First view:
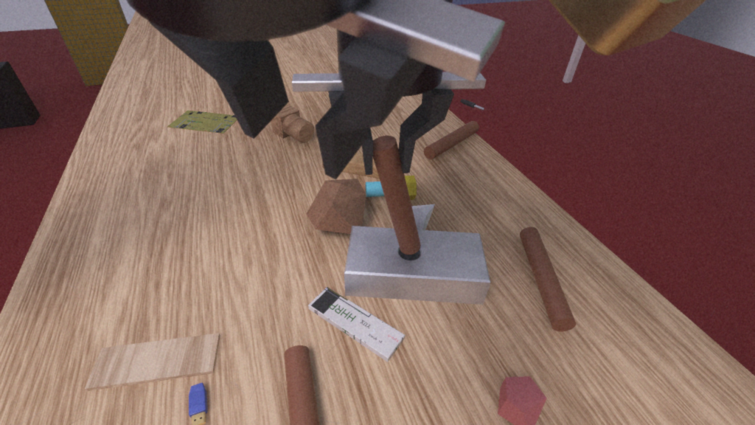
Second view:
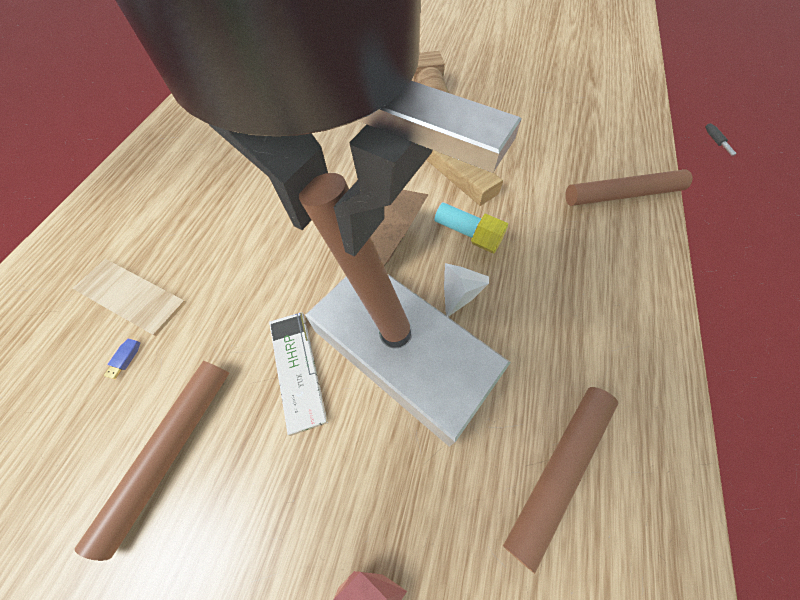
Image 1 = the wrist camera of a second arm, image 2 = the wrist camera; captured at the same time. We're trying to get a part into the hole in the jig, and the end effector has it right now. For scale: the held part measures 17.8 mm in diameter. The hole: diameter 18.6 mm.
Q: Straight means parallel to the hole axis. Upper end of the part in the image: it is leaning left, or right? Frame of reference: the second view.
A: left
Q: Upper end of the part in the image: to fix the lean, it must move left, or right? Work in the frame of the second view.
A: right
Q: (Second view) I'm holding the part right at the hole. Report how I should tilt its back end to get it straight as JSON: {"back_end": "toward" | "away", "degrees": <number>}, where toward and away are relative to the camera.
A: {"back_end": "toward", "degrees": 8}
